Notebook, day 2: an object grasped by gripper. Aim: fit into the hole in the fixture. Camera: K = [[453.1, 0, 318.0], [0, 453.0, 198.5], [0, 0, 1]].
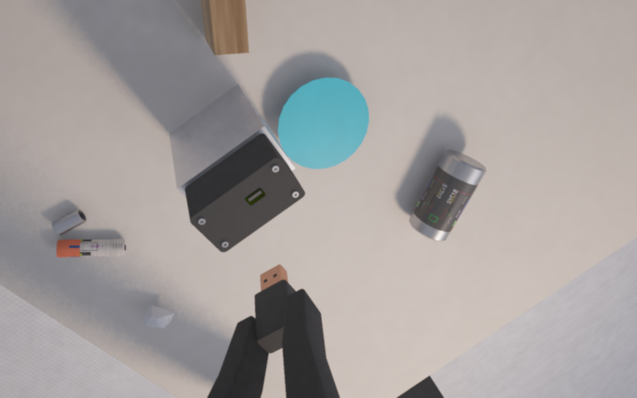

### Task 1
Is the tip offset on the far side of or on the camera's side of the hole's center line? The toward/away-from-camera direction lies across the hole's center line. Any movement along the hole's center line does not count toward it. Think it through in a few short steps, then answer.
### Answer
Tip at [273, 273], hole at [255, 196]
Gap along the axis ≈ 74.7 mm
Pushed straight in, it lands at [241, 191]
Its miss has a component of 10.1 px towards the camera
Scale that way ≈ 1.5 px/mm
Offset = 10.1 / 1.5 = 6.7 mm
Final answer: camera's side

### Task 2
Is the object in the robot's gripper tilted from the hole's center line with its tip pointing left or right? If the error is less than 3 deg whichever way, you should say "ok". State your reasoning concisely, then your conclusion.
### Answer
Tip at [273, 273]
30 mm back along its center line: [278, 327]
If it were straight, that would be at [292, 322]
The difference has a component of 14.6 px left
At about 2.68 px/mm, that's 14.6 / 2.68 = 5.4 mm
Its rear end leans asin(5.4 / 30) = 10° that way, so its tip points right
Final answer: right

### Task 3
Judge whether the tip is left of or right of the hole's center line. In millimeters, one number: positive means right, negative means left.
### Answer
-5.9
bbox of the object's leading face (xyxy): [258, 263, 287, 283]
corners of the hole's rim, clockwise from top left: [243, 198], [260, 186], [266, 194], [250, 206]
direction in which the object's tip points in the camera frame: [-0.15, -0.55, 0.82]
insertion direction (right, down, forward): [-0.32, -0.49, 0.81]
